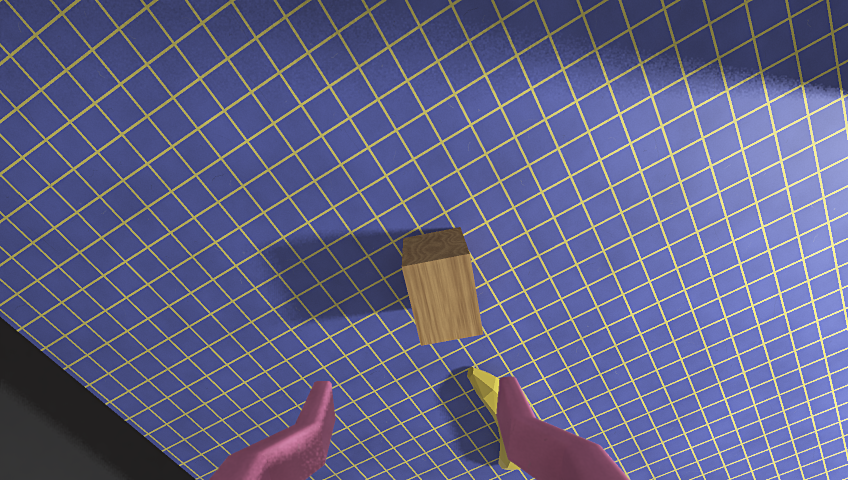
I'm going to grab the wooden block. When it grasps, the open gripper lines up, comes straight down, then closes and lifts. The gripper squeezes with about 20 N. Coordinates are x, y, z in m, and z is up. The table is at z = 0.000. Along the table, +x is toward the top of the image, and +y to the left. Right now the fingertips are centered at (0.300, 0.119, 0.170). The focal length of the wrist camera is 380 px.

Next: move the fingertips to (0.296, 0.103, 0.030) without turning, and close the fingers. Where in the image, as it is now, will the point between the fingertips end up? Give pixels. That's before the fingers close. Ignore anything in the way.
(436, 258)

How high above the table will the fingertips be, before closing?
0.030 m

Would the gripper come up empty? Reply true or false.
false

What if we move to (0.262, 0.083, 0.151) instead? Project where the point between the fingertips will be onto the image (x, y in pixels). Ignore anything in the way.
(493, 431)

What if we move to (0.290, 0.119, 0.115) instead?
(415, 337)
